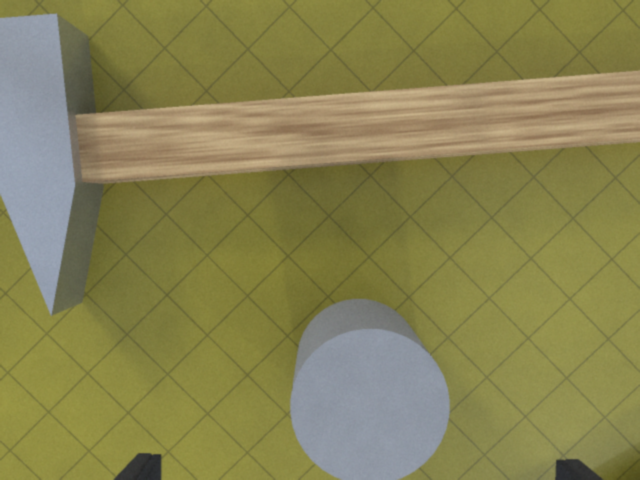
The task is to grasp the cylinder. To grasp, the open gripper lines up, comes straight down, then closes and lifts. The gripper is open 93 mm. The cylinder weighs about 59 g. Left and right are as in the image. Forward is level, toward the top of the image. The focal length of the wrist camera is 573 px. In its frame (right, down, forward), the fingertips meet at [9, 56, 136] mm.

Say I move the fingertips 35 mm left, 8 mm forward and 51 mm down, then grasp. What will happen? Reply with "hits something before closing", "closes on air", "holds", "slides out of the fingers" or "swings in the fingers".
hits something before closing

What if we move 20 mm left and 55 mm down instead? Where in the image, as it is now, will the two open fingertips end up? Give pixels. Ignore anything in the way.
[146, 395] and [425, 399]
